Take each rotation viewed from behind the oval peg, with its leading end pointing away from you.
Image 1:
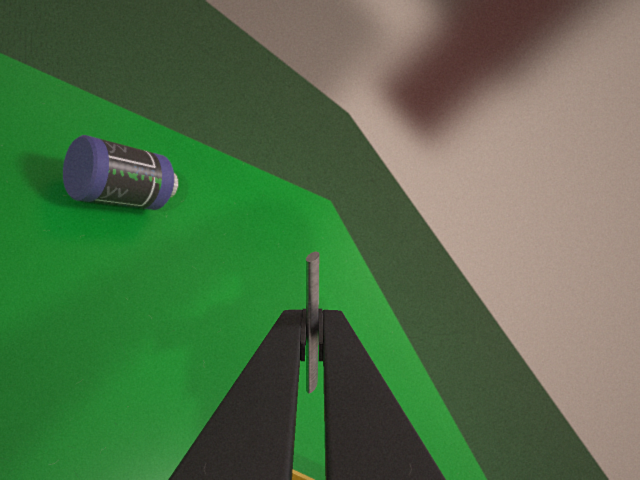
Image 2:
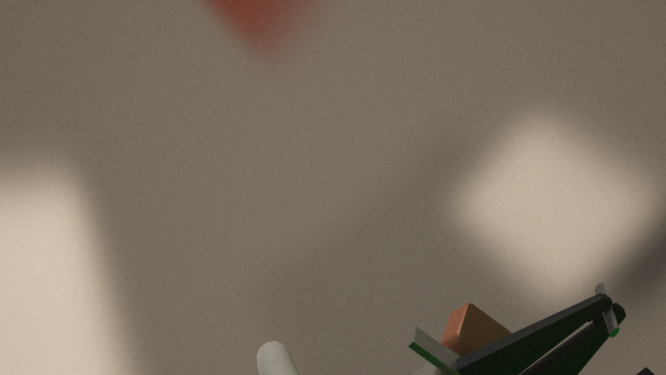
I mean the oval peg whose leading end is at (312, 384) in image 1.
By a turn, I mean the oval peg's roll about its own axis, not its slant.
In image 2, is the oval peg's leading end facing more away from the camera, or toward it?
toward

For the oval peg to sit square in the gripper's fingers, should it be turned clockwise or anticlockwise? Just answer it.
anticlockwise
